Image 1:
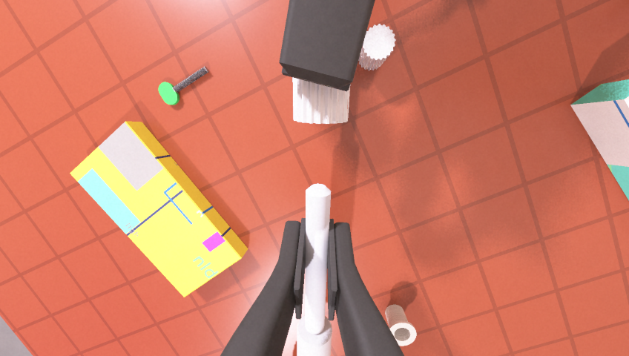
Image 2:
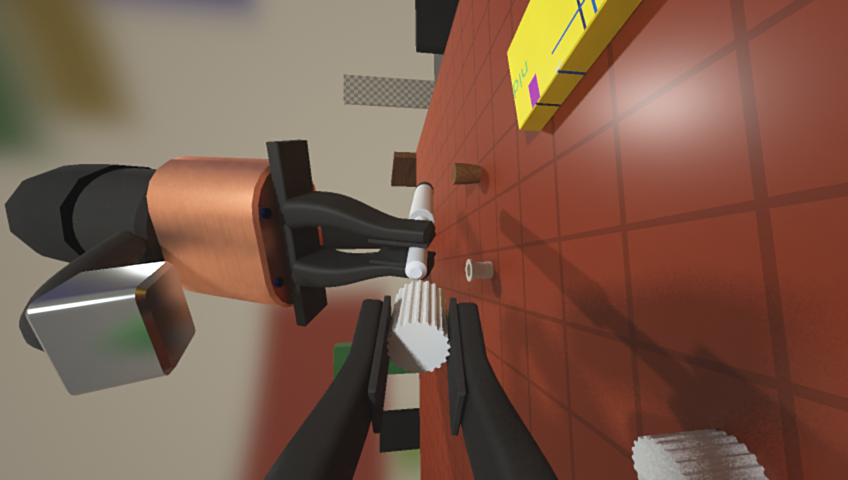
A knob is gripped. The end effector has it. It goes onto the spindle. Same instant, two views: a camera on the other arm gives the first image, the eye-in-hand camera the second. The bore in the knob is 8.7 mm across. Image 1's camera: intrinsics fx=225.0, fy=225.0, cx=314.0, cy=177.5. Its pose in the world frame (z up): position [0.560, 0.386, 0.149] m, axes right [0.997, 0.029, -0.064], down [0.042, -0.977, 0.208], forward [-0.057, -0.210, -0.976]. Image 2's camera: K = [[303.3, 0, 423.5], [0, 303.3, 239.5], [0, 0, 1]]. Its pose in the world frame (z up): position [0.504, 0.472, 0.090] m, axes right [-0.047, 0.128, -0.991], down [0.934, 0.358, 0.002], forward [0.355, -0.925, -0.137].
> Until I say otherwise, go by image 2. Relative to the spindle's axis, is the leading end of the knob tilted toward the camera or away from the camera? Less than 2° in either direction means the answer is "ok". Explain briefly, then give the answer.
If it were straight, the knob would be seen about 33° from end-on
It's seen about 32° from end-on
Its back end leans 33 - 32 = 1° toward the camera, so its leading end points away from the camera
=> ok
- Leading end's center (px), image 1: (320, 120)
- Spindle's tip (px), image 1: (318, 186)
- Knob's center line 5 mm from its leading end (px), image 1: (321, 103)
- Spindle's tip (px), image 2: (415, 272)
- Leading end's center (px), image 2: (420, 302)
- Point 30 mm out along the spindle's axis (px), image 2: (410, 319)
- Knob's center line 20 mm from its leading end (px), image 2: (418, 344)
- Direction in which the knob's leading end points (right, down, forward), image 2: [0.03, -0.35, 0.94]
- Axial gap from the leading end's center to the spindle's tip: 20.9 mm
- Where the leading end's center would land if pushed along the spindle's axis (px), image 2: (422, 273)
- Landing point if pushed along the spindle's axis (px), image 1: (318, 183)
